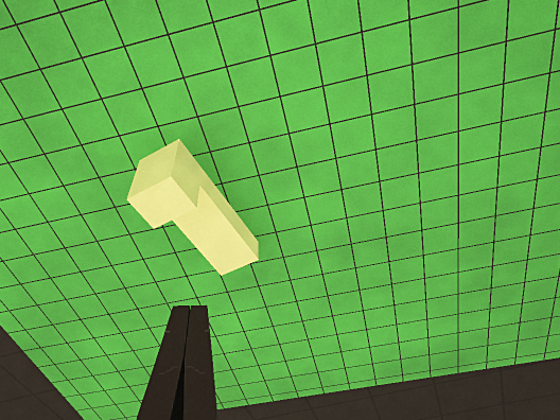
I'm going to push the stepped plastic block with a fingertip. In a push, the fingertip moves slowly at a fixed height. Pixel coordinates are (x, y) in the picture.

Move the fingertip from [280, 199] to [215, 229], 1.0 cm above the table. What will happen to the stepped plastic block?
It slides, and turns clockwise by about 25° (seen from above).
